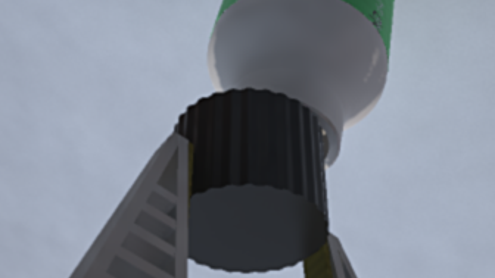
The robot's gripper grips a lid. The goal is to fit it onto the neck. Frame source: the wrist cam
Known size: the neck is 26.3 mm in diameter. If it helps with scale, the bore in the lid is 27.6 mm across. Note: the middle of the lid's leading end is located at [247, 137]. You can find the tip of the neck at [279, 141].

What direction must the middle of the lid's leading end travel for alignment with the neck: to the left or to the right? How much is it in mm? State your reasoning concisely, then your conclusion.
Leading end at [247, 137], neck at [279, 141]
Gap along the axis ≈ 4.2 mm
Pushed straight on, it lands at [251, 123]
Its miss has a component of 31.7 px to the left
Scale that way ≈ 4.64 px/mm
Offset = 31.7 / 4.64 = 6.8 mm
Final answer: 6.8 mm right
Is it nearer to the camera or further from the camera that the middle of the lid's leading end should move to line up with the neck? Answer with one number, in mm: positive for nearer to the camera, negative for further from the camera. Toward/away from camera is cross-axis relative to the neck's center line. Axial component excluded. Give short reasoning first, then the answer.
Leading end at [247, 137], neck at [279, 141]
Gap along the axis ≈ 4.2 mm
Pushed straight on, it lands at [251, 123]
Its miss has a component of 11.0 px nearer to the camera
Scale that way ≈ 3.11 px/mm
Offset = 11.0 / 3.11 = 3.5 mm
Final answer: -3.5
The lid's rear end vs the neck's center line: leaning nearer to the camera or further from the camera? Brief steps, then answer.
Leading end at [247, 137]
20 mm back along its center line: [247, 218]
If it were straight, that would be at [228, 212]
The difference has a component of 2.2 px further from the camera
At about 3.07 px/mm, that's 2.2 / 3.07 = 0.7 mm
Its rear end leans asin(0.7 / 20) = 2° that way, so its leading end points nearer to the camera
Final answer: further
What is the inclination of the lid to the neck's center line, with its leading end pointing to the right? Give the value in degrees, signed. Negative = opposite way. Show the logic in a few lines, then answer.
Leading end at [247, 137]
20 mm back along its center line: [247, 218]
If it were straight, that would be at [228, 212]
The difference has a component of 19.5 px to the right
At about 5.17 px/mm, that's 19.5 / 5.17 = 3.8 mm
Its rear end leans asin(3.8 / 20) = 11° that way, so its leading end points to the left
Final answer: -11
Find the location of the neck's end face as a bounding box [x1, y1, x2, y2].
[222, 99, 337, 179]
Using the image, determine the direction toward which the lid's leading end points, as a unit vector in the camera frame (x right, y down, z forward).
[0.02, -0.74, 0.68]
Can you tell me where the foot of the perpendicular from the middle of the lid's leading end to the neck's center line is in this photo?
[276, 155]
